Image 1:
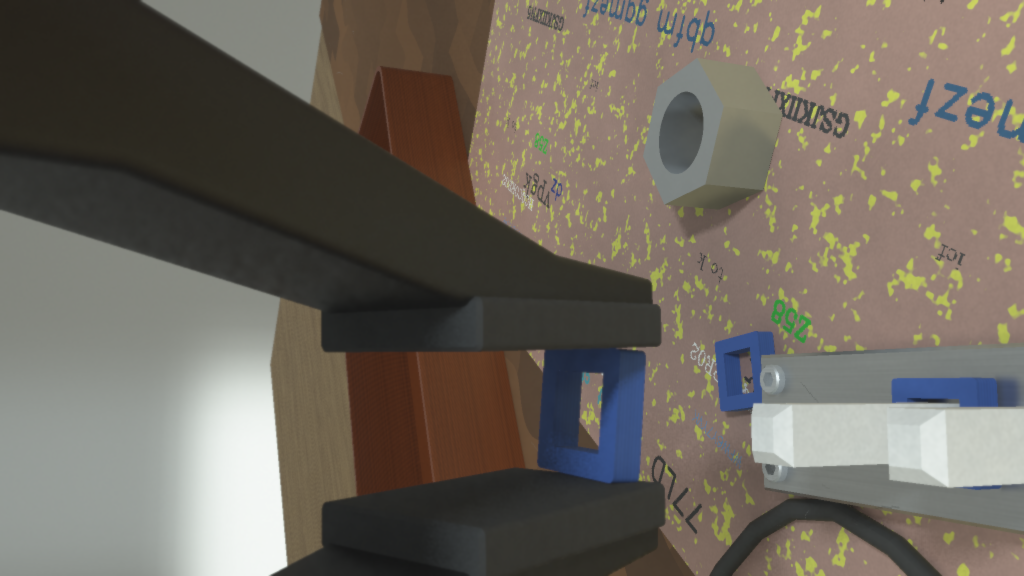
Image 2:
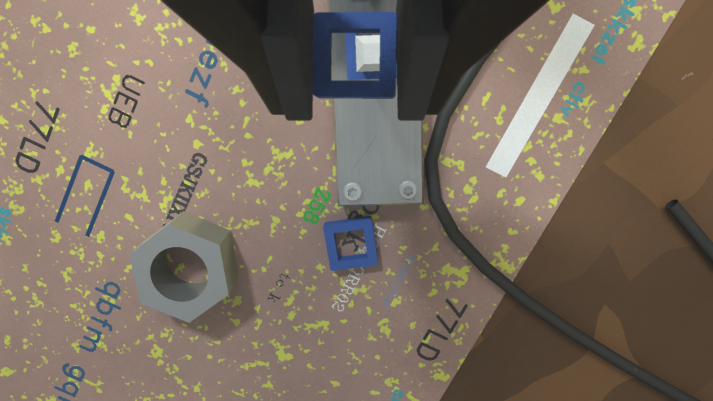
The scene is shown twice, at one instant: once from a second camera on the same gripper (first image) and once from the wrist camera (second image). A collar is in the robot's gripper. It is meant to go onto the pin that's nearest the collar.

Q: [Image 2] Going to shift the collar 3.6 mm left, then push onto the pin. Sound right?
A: Not yet. That move goes the wrong way. Tilt the collar's tail end 3° right and 11° down in the image, pivoting on its leading end. Turn it 2° counterclockwise, as seen from its tail end. Shift the collar 3.6 mm right. Then guide it straight on.
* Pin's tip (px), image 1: (762, 434)
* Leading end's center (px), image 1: (603, 411)
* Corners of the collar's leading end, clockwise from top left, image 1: (570, 349), (648, 350), (640, 483), (562, 466)
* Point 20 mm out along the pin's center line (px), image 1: (647, 436)
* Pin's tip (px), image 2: (373, 53)
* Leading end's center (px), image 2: (356, 58)
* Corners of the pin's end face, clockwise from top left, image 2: (362, 43), (383, 42), (383, 63), (363, 64)
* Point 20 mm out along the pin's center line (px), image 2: (372, 55)
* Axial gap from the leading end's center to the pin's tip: 27.2 mm
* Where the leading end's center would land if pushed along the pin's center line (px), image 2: (359, 54)
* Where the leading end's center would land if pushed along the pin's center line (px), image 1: (761, 410)
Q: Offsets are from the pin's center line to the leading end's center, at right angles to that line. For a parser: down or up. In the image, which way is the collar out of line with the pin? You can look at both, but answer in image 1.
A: up
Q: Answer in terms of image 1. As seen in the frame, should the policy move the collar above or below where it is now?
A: Below
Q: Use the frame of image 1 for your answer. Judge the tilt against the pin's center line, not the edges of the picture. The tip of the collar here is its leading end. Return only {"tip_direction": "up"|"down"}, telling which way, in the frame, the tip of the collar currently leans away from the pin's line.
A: {"tip_direction": "down"}
